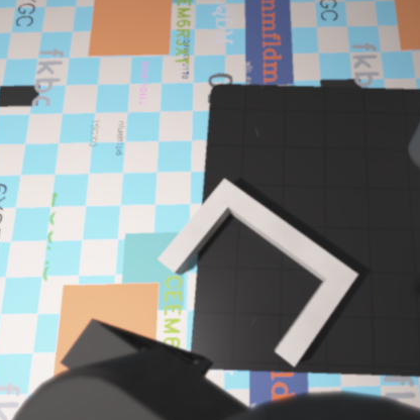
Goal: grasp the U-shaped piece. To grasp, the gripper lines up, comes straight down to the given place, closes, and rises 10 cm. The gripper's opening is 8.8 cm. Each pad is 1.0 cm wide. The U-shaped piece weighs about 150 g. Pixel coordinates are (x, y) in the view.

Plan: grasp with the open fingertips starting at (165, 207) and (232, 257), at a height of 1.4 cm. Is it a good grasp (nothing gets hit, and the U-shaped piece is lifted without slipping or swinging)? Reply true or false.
true
